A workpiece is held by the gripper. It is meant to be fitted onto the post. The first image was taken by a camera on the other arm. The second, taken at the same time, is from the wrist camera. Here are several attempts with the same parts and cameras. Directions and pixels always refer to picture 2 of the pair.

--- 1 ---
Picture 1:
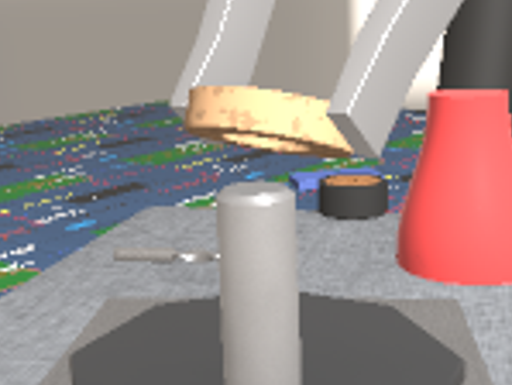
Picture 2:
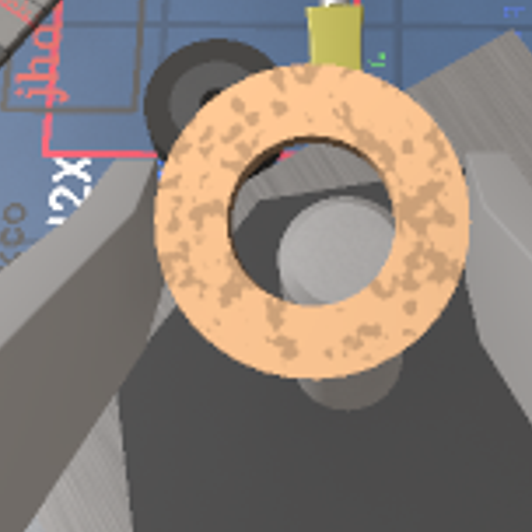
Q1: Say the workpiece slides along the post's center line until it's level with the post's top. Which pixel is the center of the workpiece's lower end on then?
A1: (315, 254)
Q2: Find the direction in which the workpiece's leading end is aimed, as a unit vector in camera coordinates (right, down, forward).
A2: [0.00, 0.05, 1.00]

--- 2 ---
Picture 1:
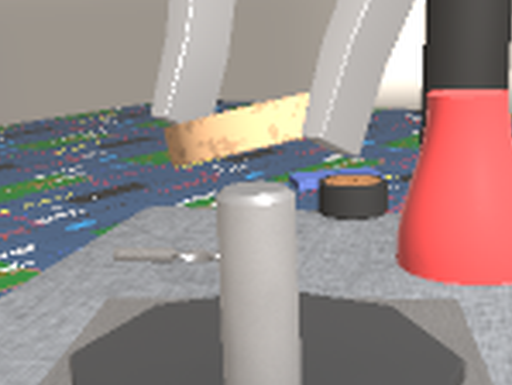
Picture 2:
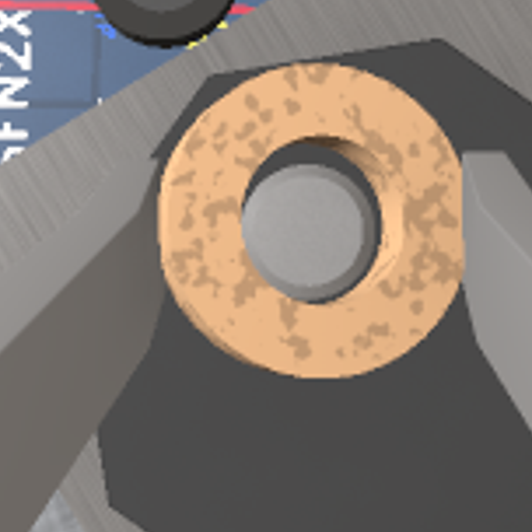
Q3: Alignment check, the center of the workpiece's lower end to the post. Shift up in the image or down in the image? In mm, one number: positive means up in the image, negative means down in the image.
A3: -0.3
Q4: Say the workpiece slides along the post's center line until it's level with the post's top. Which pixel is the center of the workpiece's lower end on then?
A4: (303, 229)
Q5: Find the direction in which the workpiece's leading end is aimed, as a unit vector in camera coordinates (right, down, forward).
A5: [-0.28, 0.05, 0.96]

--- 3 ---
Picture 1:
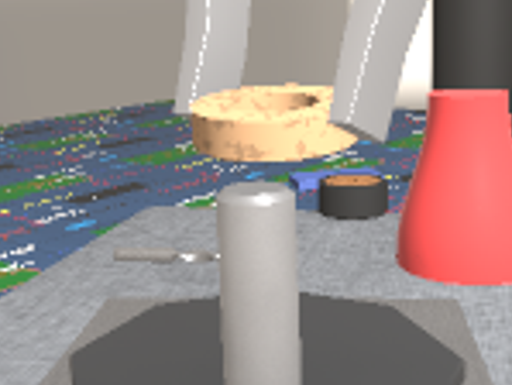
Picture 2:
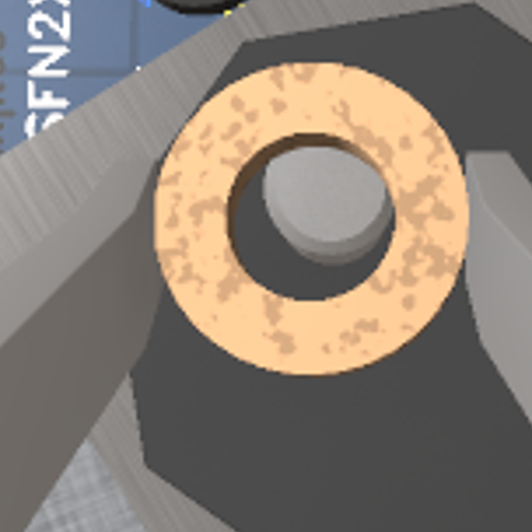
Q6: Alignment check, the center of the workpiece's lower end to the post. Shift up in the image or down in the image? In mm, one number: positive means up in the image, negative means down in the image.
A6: 6.9
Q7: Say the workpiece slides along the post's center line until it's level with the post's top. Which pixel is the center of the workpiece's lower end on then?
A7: (317, 231)
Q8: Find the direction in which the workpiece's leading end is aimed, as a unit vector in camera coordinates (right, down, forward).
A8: [0.06, 0.14, 0.99]

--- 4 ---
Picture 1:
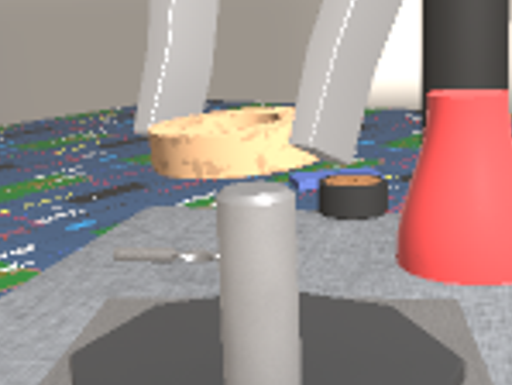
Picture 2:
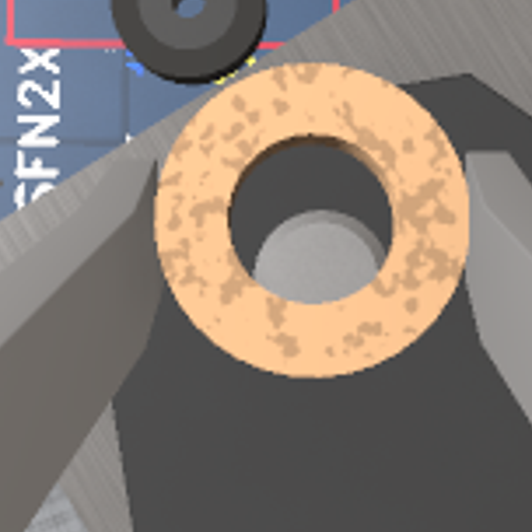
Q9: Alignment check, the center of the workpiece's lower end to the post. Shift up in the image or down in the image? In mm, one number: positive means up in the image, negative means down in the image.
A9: -7.5
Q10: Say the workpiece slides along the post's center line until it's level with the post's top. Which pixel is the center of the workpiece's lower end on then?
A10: (313, 229)
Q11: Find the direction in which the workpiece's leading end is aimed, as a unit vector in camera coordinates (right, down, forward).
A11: [-0.03, 0.09, 1.00]
